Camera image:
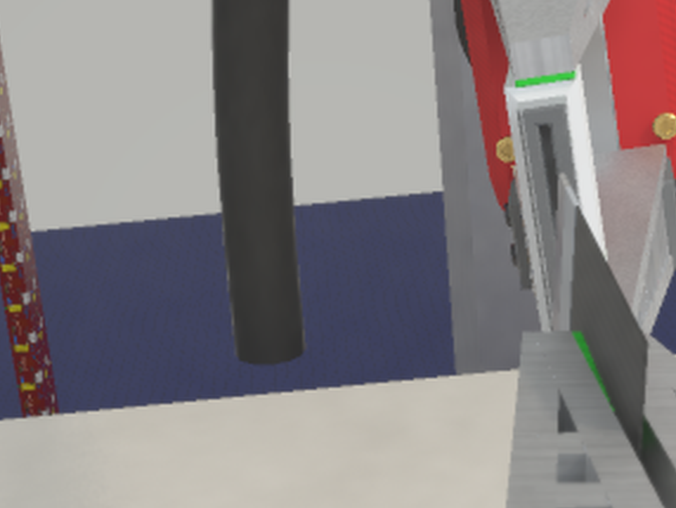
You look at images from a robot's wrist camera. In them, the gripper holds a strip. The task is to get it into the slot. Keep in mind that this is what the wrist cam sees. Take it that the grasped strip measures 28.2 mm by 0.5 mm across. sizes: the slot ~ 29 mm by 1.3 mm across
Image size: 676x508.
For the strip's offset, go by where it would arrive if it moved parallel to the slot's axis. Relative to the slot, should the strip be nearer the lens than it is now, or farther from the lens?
Farther
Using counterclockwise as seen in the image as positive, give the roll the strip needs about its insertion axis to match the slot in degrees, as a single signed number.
10
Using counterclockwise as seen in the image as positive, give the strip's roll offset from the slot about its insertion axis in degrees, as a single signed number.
-10
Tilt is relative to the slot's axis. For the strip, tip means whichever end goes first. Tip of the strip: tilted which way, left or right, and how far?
9° to the left
